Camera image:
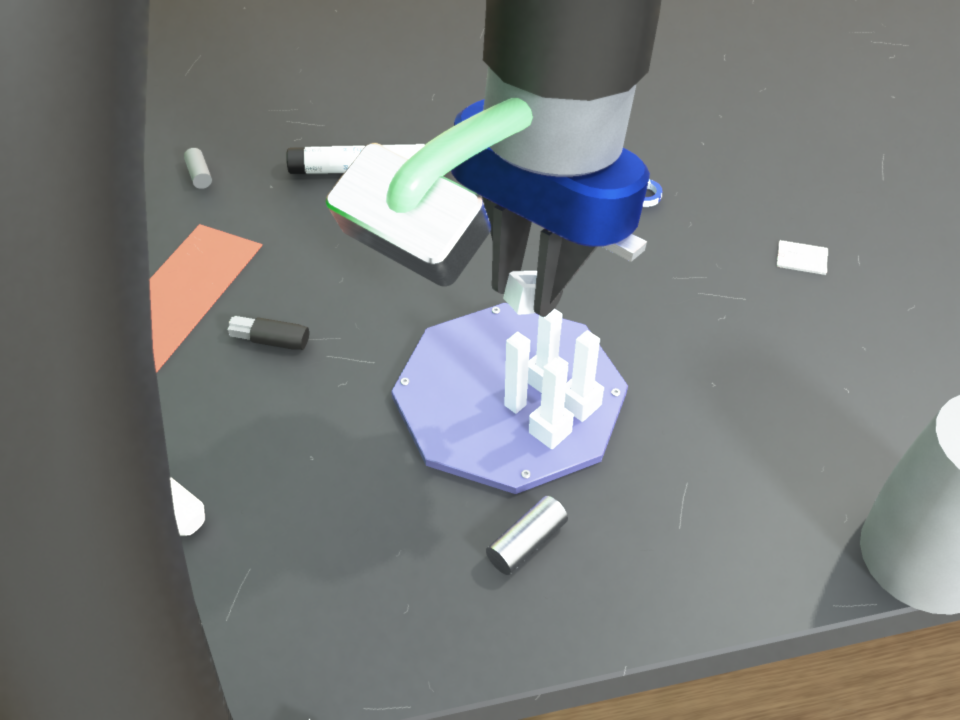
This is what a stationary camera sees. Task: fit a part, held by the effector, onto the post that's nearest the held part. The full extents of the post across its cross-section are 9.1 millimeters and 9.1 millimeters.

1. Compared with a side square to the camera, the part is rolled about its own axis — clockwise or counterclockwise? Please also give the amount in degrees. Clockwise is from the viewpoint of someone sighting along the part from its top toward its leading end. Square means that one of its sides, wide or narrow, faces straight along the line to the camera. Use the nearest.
counterclockwise, 33 degrees

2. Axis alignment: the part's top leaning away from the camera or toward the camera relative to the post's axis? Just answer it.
away

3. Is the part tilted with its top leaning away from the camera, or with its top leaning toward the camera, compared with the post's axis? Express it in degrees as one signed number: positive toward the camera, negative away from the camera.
-20

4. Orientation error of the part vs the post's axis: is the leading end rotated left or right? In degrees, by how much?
left, 9 degrees

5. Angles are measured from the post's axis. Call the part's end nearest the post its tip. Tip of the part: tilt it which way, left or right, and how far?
9° to the right

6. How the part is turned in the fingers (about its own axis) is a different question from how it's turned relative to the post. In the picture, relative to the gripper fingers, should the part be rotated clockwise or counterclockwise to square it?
It should be rotated counterclockwise.

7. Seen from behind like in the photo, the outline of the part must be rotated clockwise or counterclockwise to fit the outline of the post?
counterclockwise

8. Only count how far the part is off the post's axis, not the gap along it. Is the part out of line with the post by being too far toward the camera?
No

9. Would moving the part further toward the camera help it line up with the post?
Yes

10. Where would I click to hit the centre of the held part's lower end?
(525,305)

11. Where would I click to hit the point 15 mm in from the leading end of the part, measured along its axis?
(530,280)

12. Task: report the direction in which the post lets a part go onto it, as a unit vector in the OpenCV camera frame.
[0.00, 0.65, 0.76]

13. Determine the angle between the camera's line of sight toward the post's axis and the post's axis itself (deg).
42 degrees

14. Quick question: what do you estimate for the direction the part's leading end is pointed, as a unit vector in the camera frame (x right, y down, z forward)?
[-0.18, 0.85, 0.49]

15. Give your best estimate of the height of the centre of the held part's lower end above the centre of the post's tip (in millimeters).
25 mm

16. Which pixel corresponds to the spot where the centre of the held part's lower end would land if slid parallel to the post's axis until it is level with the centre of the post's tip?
(523,336)
